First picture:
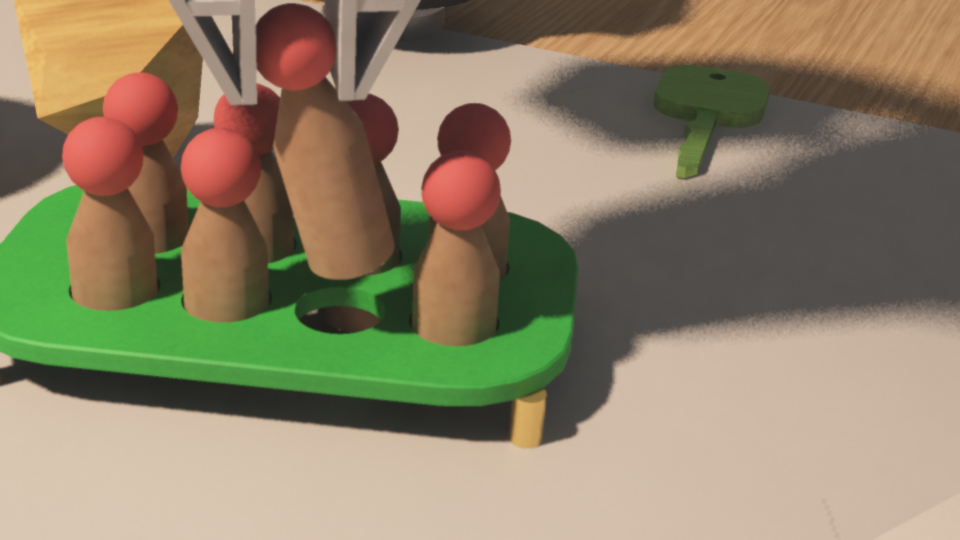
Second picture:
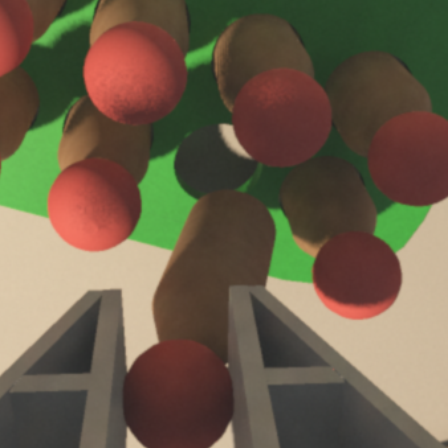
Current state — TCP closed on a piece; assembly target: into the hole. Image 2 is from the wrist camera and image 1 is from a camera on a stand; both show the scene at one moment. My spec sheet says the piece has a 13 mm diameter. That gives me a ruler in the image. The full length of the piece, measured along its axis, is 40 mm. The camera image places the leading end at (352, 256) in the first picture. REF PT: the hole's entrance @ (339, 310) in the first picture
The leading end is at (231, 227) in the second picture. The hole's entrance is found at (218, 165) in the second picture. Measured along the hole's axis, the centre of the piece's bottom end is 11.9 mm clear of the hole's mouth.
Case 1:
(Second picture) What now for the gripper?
Tilt the piece's rear end 14 degrees to the right, pivoting on its leading end. Move the piece 0.5 mm to the left and 4.5 mm nearer to the camera. Then push it straight in.
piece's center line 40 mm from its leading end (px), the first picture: (282, 8)
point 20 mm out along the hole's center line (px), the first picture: (340, 195)
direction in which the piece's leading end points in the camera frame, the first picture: [0.18, 0.82, 0.54]
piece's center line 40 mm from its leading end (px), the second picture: (164, 439)
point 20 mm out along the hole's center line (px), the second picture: (228, 230)
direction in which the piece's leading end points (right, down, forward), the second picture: [0.22, -0.44, 0.87]
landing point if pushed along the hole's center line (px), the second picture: (225, 189)
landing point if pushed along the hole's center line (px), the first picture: (351, 324)
